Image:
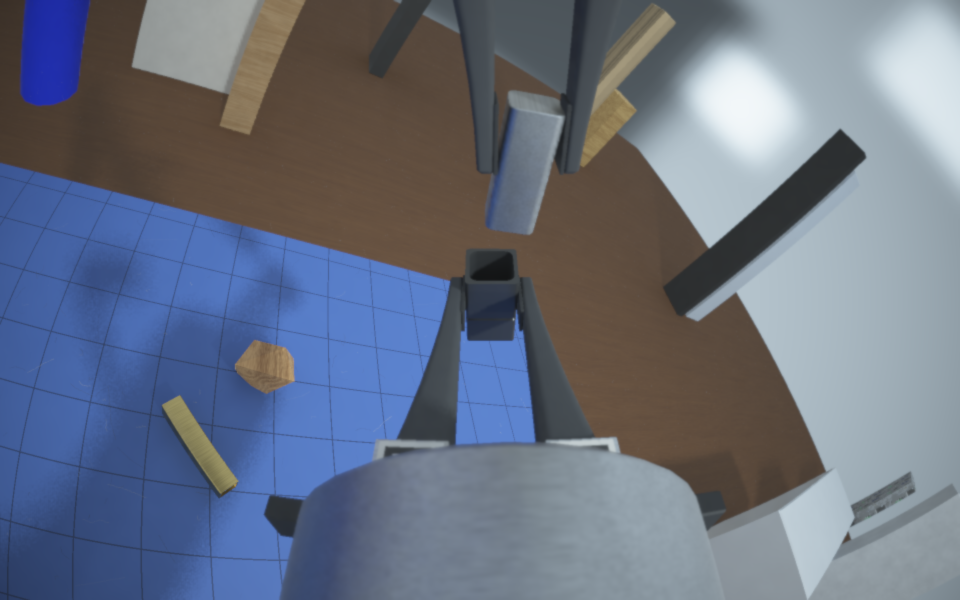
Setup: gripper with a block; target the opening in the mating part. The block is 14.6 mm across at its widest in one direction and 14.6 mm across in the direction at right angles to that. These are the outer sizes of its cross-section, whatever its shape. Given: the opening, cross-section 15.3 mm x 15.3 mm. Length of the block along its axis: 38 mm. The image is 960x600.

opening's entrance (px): [491, 265]
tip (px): [508, 218]
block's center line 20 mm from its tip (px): [522, 162]
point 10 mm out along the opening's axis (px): [492, 242]
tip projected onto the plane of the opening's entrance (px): [505, 270]
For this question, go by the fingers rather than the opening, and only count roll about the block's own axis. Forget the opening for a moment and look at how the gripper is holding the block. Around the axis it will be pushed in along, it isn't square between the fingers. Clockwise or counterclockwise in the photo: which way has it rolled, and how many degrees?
clockwise, 3 degrees
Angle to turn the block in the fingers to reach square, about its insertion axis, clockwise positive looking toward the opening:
-3°
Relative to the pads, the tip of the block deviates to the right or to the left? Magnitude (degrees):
9 deg left
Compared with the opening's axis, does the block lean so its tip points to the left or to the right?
left
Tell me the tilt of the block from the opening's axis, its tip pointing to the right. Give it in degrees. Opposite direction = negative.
-9
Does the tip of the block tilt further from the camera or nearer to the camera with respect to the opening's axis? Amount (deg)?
1 deg nearer
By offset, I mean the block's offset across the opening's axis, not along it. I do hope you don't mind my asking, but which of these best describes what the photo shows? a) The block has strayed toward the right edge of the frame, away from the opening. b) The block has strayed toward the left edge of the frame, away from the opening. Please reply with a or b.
a
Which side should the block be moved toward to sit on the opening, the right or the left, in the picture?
left
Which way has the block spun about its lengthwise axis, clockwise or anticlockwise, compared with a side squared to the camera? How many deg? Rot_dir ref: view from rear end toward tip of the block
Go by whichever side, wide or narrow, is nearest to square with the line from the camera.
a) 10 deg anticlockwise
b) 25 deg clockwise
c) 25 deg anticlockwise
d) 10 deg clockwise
a
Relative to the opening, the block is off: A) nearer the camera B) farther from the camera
A
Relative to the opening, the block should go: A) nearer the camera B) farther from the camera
B
